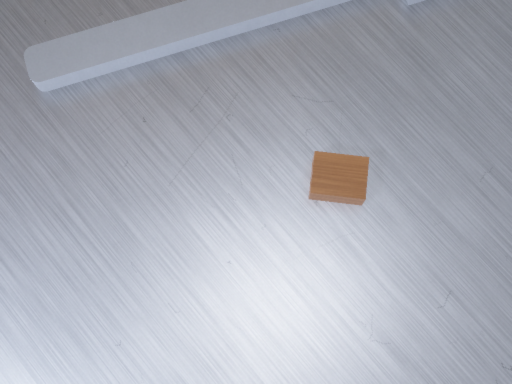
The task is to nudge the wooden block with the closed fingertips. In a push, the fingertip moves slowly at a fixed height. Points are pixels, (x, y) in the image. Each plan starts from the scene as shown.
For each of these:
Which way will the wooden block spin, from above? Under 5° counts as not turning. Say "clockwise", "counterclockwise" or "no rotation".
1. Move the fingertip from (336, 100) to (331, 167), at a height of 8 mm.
counterclockwise
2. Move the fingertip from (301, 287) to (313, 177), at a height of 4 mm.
clockwise
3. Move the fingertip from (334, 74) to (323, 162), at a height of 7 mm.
counterclockwise
